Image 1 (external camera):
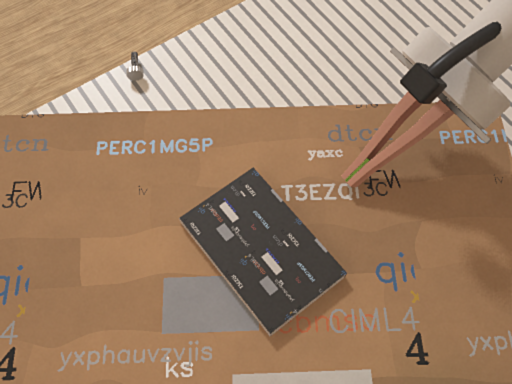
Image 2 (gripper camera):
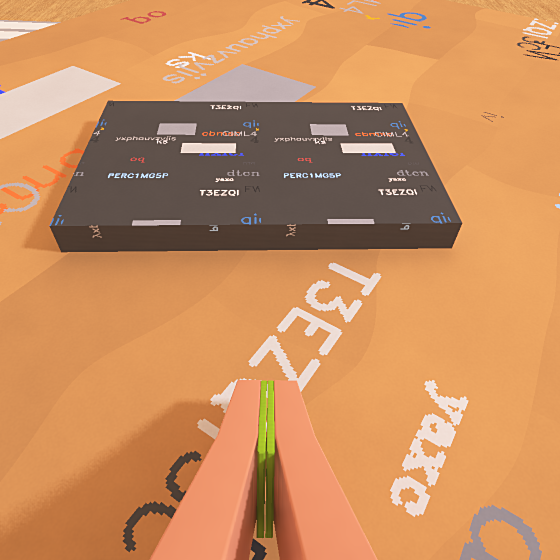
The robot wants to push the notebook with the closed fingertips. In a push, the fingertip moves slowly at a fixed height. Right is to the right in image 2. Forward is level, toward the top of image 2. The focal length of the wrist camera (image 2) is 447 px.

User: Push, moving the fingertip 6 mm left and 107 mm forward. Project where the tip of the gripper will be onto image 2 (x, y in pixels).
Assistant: [257, 172]

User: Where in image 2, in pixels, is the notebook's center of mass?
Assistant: [259, 165]

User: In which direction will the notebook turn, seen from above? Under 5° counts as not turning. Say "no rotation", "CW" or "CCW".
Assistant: no rotation
